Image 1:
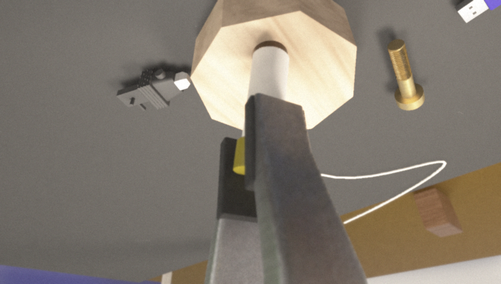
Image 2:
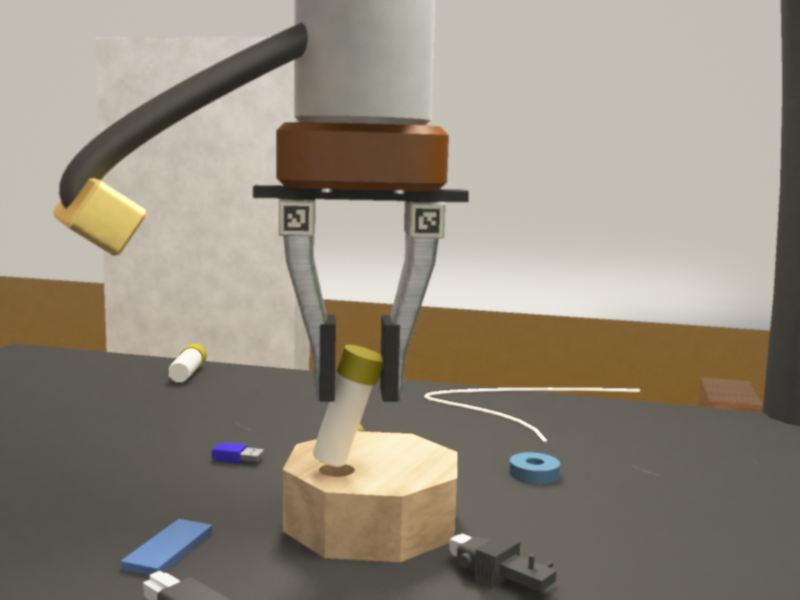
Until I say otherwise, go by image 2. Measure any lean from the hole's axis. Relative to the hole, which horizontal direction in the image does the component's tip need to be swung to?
Right

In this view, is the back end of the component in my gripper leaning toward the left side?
No

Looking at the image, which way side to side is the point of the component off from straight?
Left

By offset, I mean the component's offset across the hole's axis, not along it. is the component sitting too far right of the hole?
no

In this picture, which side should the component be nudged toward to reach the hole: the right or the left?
It should be nudged toward the right.

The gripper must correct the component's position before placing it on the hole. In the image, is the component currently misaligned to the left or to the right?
To the left

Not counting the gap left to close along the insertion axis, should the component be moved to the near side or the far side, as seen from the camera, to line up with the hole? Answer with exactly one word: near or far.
far

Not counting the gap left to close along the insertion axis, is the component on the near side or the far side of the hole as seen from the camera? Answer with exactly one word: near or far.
near
